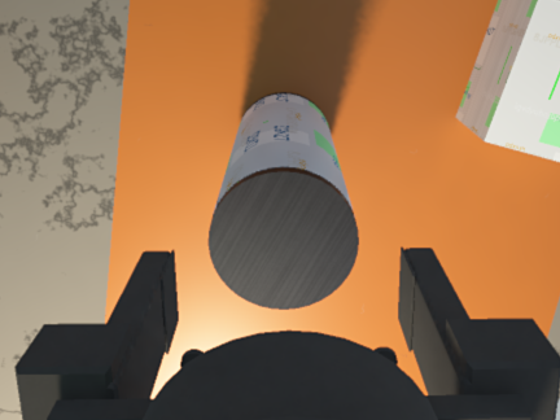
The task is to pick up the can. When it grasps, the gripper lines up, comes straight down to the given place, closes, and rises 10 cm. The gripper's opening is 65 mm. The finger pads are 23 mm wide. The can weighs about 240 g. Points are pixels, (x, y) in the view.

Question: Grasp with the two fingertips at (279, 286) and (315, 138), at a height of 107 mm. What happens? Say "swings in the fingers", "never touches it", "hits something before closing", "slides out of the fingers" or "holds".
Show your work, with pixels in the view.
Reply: Way in: clear.
The fingers overlap it by 27 mm from their tips.
Width at the pads: 52 mm
Once gripped, the pads press on it head-on.
Weight: about 240 g
Center of mass: (283, 176), 6 mm horizontally from the middle of where it's gripped
The pads can hold that.
Answer: holds
